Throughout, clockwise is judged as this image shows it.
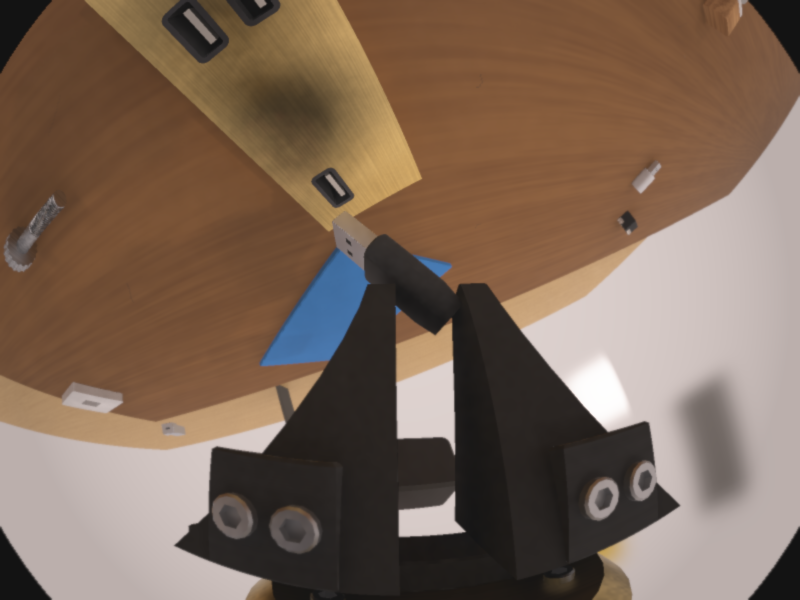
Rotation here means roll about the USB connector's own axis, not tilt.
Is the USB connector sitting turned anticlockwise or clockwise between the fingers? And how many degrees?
Clockwise, 7 degrees

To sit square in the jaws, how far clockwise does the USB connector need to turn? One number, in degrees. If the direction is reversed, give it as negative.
-7
